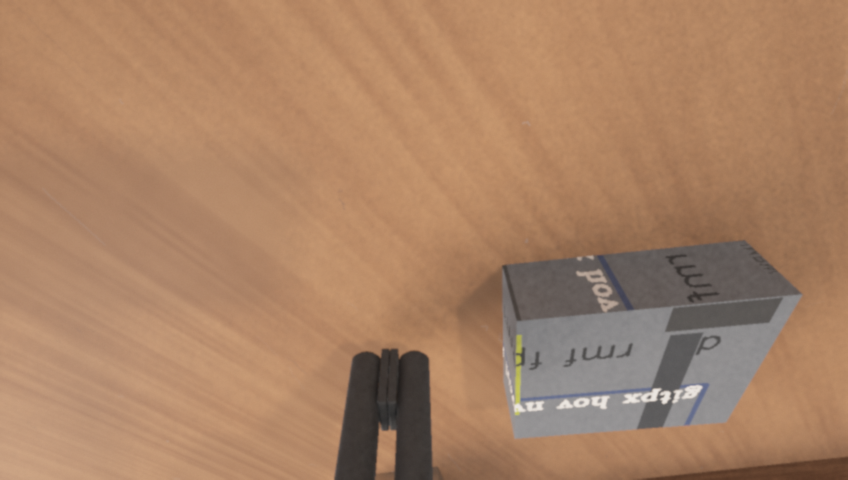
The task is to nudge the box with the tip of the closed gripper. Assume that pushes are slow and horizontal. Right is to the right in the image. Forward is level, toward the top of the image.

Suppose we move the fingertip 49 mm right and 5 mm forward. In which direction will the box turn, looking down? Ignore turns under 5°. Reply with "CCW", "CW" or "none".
none
